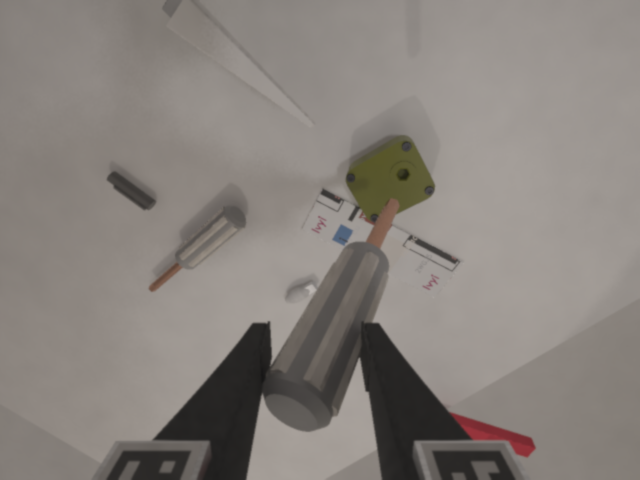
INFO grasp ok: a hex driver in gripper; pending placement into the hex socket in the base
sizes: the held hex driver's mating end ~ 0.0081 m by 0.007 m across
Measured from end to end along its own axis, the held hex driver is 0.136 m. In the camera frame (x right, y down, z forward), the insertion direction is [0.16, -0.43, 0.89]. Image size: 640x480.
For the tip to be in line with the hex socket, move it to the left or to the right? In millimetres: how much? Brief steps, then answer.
Tip at [393, 203], hex socket at [403, 174]
Gap along the axis ≈ 50.6 mm
Pushed straight in, it lands at [390, 180]
Its miss has a component of 13.1 px to the left
Scale that way ≈ 1.43 px/mm
Offset = 13.1 / 1.43 = 9.2 mm
Final answer: 9.2 mm right
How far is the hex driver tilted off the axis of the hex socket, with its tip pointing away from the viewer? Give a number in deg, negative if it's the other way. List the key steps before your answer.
Tip at [393, 203]
50 mm back along its center line: [370, 250]
If it were straight, that would be at [396, 239]
The difference has a component of 8.9 px away from the viewer
At about 1.9 px/mm, that's 8.9 / 1.9 = 4.7 mm
Its tail end leans asin(4.7 / 50) = 5° that way, so its tip points toward the viewer
Final answer: -5
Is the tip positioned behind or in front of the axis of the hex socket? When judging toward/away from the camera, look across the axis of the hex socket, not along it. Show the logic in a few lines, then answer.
Tip at [393, 203], hex socket at [403, 174]
Gap along the axis ≈ 50.6 mm
Pushed straight in, it lands at [390, 180]
Its miss has a component of 3.6 px away from the viewer
Scale that way ≈ 1.35 px/mm
Offset = 3.6 / 1.35 = 2.7 mm
Final answer: Behind
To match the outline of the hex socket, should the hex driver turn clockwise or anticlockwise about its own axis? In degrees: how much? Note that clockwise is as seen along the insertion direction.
9 deg anticlockwise
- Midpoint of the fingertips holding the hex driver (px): [315, 339]
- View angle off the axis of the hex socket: 15 deg
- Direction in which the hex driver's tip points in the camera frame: [0.38, -0.53, 0.75]
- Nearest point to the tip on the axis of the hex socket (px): [408, 196]
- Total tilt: 16 deg
